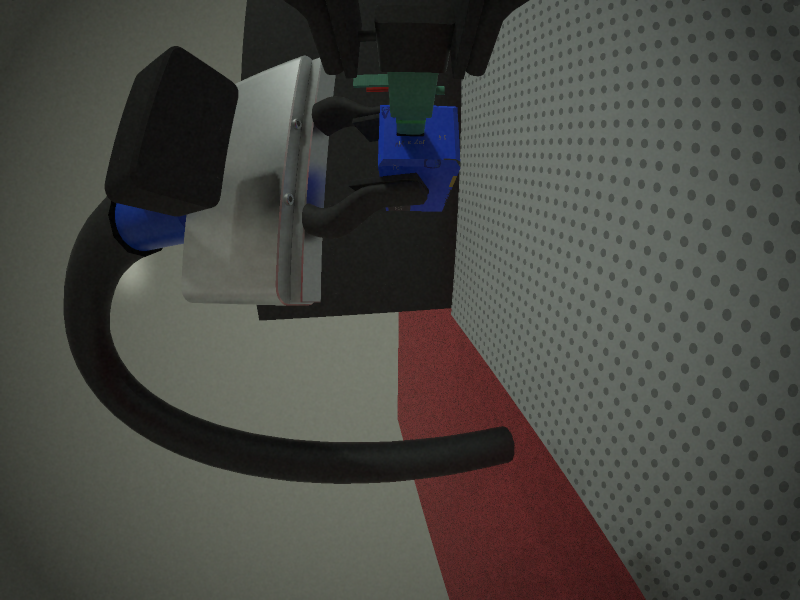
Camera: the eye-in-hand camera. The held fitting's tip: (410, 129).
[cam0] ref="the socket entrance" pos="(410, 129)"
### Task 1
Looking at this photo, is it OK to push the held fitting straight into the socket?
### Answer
Yes. It's lined up and straight, so push it straight in.
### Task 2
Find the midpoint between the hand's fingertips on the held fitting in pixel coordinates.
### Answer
(404, 49)
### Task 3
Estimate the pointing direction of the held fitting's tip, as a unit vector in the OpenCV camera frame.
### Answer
[0.01, 0.01, 1.00]
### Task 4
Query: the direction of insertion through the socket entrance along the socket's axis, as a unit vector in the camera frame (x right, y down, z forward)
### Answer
[0.01, 0.01, 1.00]
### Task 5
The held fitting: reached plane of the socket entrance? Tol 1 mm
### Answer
yes
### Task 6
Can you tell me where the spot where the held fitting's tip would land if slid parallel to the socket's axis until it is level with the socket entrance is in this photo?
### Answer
(410, 129)
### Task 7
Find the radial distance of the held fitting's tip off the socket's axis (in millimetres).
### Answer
0 mm
